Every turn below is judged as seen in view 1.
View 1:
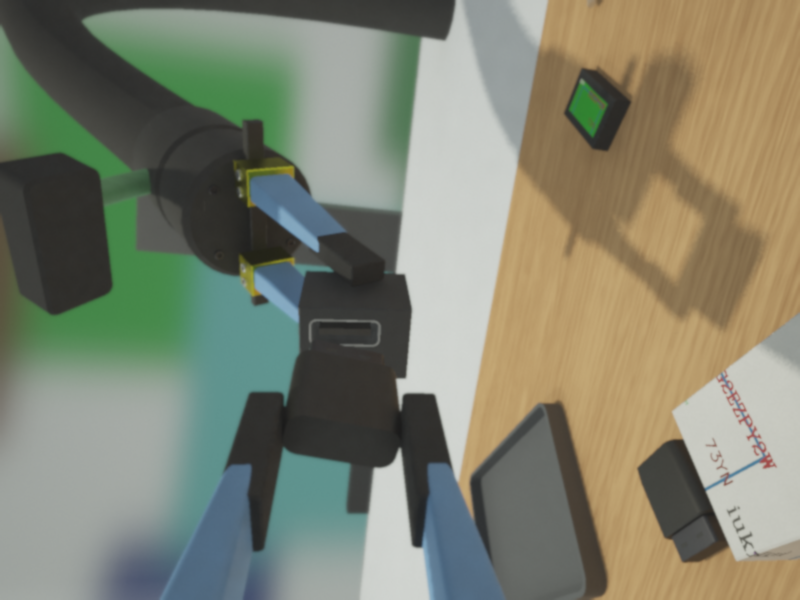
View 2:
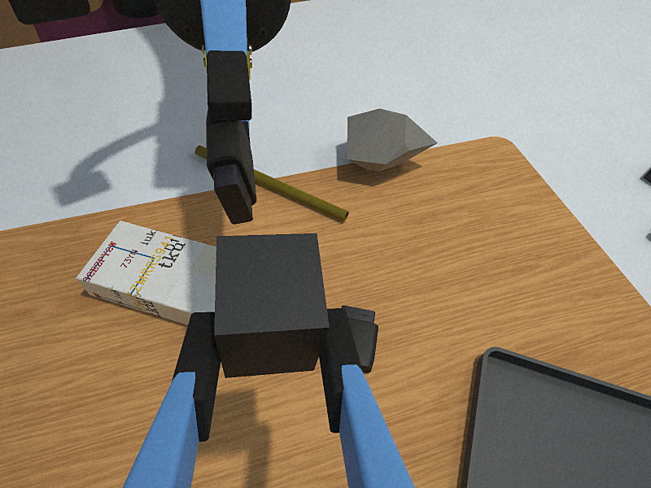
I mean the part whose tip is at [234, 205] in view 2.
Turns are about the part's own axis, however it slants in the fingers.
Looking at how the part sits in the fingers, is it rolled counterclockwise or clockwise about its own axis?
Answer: clockwise
